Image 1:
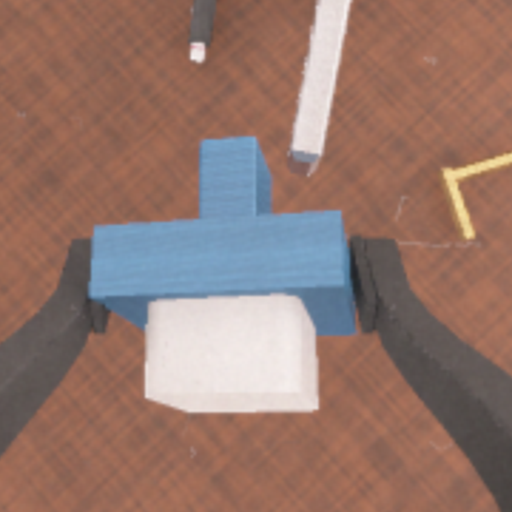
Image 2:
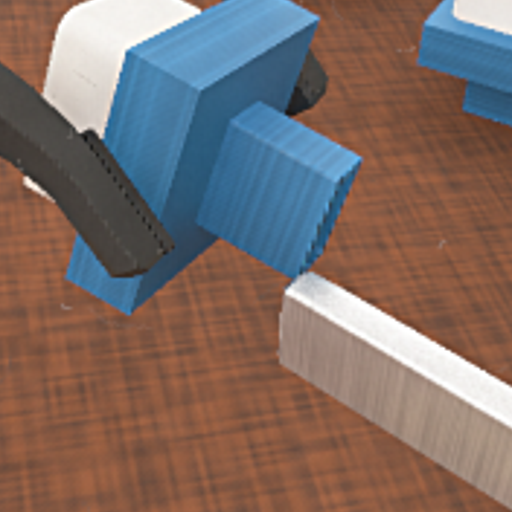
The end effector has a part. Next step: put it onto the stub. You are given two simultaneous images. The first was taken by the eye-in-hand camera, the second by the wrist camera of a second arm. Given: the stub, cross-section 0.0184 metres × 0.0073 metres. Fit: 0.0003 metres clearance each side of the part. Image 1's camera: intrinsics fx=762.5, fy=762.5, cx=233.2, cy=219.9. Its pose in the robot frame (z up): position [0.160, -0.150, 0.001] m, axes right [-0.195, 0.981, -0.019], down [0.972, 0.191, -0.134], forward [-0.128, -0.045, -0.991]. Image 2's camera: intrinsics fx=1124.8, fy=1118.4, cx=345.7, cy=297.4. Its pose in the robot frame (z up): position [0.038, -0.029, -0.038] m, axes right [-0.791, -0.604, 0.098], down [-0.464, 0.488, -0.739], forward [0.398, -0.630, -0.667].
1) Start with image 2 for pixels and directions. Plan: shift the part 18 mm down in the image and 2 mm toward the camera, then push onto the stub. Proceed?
No. Swing the part's rear end 16 degrees away from the camera, pivoting on its leading end. Roll it 11 degrees clockwise, as seen from its rear end. Then make that move, and slide it straight on.
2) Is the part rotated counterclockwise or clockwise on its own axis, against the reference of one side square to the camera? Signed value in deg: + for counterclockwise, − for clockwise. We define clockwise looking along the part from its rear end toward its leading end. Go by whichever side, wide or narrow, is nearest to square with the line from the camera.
-32
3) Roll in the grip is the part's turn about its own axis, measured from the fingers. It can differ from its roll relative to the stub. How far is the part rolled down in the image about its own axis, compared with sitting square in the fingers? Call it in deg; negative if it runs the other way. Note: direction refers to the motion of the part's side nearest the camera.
-11
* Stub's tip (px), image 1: (301, 168)
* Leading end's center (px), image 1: (237, 159)
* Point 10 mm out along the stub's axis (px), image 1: (293, 210)
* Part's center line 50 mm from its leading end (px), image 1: (238, 395)
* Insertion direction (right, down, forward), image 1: [0.20, -0.97, 0.13]
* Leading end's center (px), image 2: (329, 220)
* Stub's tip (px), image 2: (287, 313)
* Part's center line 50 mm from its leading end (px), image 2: (93, 87)
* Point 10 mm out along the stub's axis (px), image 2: (244, 287)
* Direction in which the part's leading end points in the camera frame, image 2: [0.86, 0.50, -0.13]
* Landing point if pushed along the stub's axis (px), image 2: (343, 228)
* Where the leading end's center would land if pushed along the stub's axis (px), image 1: (240, 146)
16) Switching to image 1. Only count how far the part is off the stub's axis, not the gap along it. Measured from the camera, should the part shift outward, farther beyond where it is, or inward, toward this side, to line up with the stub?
Outward
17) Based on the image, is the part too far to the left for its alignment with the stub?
Yes
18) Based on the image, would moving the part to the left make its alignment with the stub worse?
Yes
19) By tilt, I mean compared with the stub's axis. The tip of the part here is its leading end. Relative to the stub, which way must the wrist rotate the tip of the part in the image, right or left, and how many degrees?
Right, 11 degrees
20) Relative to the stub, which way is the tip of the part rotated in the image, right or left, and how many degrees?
Left, 11 degrees
